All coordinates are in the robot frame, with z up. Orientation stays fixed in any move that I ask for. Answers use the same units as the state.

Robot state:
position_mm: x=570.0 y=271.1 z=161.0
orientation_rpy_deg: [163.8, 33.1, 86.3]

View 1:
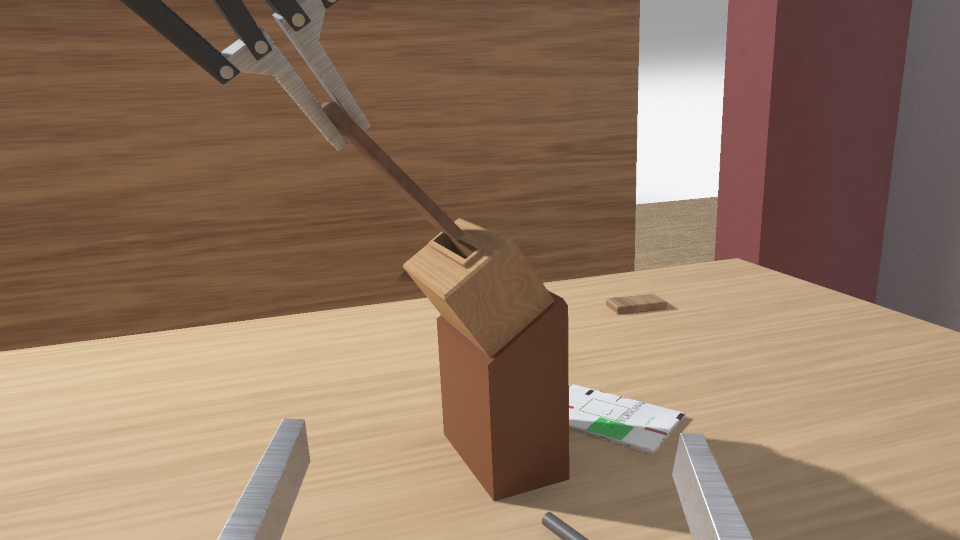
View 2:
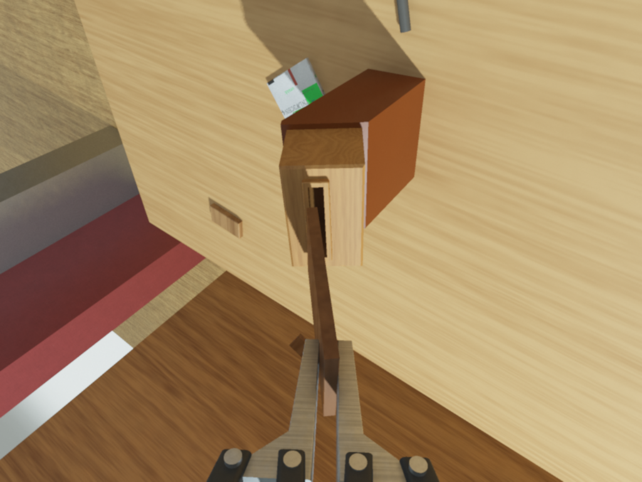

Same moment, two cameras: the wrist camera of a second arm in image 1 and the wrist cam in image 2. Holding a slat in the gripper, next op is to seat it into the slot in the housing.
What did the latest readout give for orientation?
[163.8, 33.1, 86.3]

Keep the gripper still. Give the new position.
x=570.0 y=271.1 z=161.0
